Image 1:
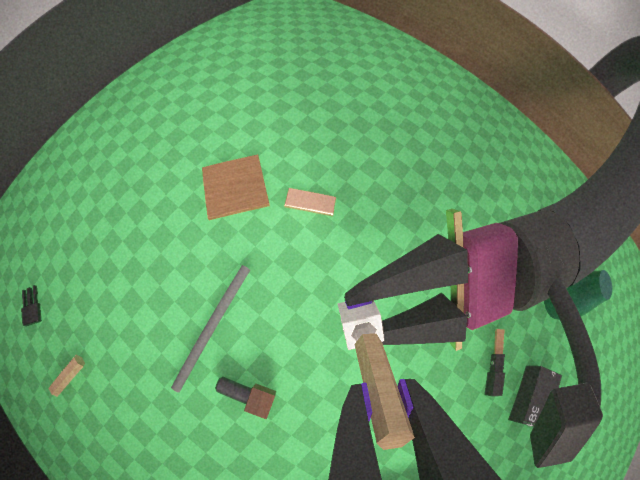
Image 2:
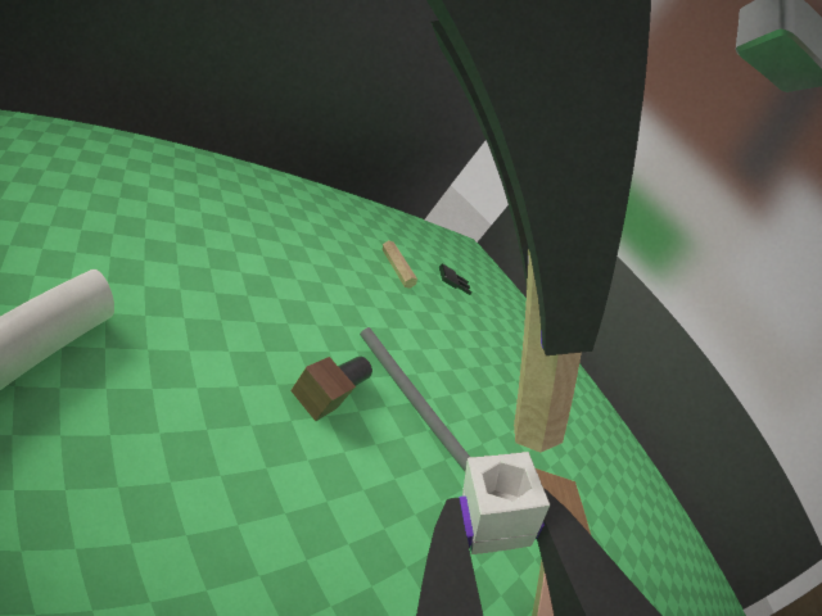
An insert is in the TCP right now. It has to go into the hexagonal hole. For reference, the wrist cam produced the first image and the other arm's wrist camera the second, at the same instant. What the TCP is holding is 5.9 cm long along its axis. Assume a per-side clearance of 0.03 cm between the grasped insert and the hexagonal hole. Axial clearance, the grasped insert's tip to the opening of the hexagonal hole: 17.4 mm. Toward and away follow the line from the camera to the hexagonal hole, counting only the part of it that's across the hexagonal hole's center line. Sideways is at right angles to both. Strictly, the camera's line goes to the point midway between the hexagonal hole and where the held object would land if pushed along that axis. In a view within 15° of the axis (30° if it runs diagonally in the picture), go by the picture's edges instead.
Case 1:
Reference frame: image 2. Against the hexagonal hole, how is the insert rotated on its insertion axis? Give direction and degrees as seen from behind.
Clockwise 13°

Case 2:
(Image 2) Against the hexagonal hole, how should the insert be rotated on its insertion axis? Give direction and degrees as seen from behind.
Anticlockwise 13°

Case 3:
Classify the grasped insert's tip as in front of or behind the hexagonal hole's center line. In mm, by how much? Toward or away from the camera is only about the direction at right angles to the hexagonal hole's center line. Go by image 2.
Behind, 3 mm

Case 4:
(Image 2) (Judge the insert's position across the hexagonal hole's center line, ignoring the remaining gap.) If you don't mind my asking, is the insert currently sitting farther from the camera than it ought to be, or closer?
farther

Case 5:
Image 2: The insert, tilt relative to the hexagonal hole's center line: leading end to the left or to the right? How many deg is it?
Right, 3°
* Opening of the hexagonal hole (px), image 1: [364, 333]
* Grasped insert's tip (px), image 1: [368, 343]
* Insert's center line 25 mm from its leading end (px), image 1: [378, 378]
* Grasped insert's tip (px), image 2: [537, 433]
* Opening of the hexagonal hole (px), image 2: [507, 480]
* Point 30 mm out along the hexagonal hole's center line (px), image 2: [525, 399]
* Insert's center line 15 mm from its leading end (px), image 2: [545, 387]
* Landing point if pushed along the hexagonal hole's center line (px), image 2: [526, 476]
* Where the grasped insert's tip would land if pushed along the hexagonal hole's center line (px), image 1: [361, 324]
